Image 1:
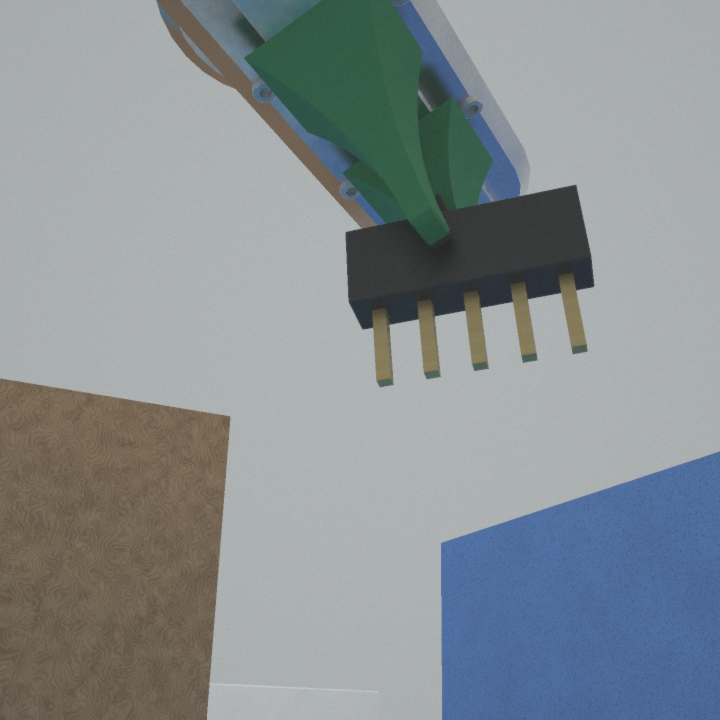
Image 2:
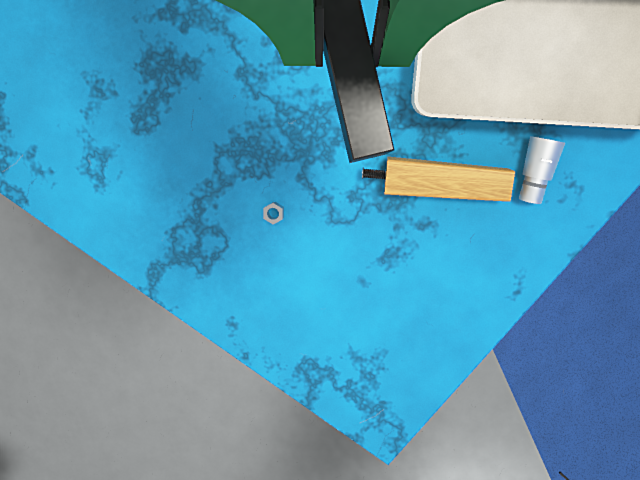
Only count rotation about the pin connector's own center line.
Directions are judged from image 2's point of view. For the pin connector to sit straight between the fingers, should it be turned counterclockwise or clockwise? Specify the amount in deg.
clockwise, 14°

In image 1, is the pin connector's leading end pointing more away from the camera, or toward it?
toward
